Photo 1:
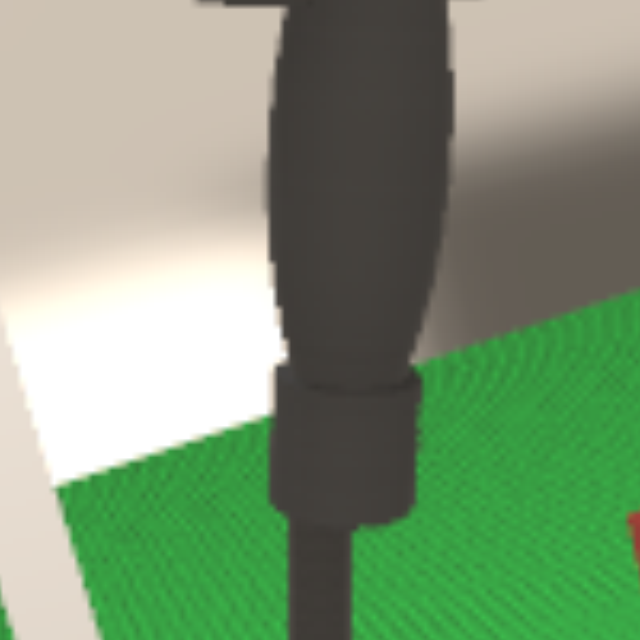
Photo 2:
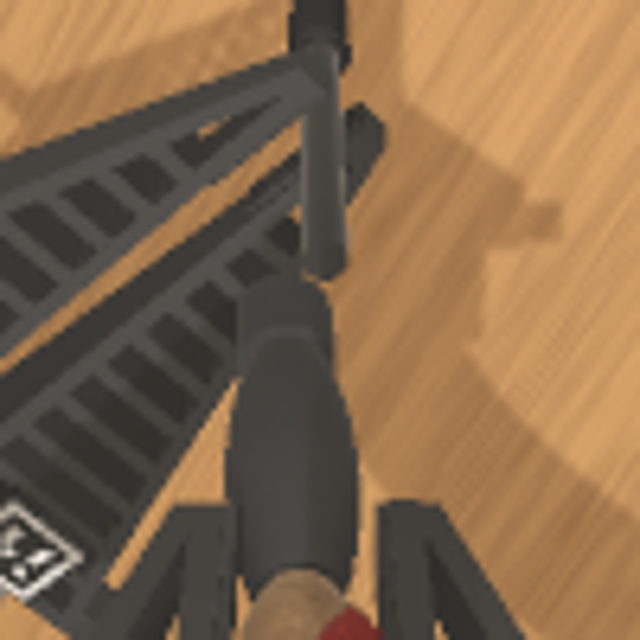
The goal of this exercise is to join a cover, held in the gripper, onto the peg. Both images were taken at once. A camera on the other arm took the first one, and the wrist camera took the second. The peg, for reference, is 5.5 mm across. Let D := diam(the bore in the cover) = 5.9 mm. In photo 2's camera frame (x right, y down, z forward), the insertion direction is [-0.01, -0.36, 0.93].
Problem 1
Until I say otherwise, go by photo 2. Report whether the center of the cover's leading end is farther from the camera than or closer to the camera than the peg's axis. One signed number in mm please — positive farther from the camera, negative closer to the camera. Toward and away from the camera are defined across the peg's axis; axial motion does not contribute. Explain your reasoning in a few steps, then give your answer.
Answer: Photo 2: leading end at (283, 313), peg at (324, 260)
Photo 1: leading end at (340, 503), peg at (320, 469)
Let g be the gap along the axis, d the offset away from photo 2's camera, and s the offset to the right in photo 2
s ≈ -4.7 mm
In photo 2 it looks 5.8 mm out along the axis: 0.52 g + 0.85 d + 0.02 s = 5.8
In photo 1 it looks -2.5 mm out along the axis: 0.94 g - 0.25 d + 0.26 s = -2.5
Solving: g = 0.4 mm, d = 6.7 mm
=> 6.7
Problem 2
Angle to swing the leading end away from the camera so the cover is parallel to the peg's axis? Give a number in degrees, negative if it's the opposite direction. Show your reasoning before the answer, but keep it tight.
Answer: If it were straight, the cover would be seen about 34° from end-on
It's seen about 35° from end-on
Its tail end leans 35 - 34 = 1° farther from the camera, so its leading end points closer to the camera
=> 1
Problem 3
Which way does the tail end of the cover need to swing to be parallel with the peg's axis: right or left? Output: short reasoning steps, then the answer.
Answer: Leading end at (283, 313)
30 mm back along its center line: (293, 495)
If it were straight, that would be at (279, 489)
The difference has a component of 13.6 px right
At about 10.4 px/mm, that's 13.6 / 10.4 = 1.3 mm
Its tail end leans asin(1.3 / 30) = 2° that way, so its leading end points left
=> left
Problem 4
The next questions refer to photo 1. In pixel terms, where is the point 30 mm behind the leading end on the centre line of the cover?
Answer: (362, 106)
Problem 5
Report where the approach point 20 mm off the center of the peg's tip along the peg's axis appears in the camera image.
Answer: (320, 228)
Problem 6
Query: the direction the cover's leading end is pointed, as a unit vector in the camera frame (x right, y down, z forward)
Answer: [-0.05, 0.98, 0.20]
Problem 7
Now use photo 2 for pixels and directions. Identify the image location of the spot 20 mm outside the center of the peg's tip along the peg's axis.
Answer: (327, 365)
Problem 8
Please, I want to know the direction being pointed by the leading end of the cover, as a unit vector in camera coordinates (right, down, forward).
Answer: [-0.05, -0.38, 0.92]
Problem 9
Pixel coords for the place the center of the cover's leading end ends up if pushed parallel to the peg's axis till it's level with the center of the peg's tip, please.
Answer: (283, 311)
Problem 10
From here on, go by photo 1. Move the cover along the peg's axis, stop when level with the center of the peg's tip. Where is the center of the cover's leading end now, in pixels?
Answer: (340, 508)
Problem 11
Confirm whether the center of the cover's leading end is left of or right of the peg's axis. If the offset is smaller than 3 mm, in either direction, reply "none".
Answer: none
